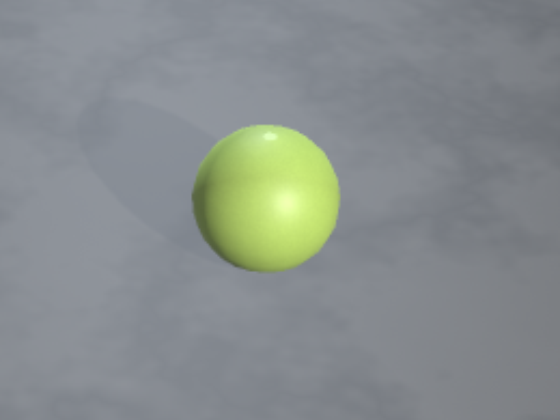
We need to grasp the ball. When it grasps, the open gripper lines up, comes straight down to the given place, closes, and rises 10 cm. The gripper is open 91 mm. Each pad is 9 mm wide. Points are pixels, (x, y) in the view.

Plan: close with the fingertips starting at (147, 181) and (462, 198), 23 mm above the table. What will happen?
It's held firmly, and lifts cleanly.
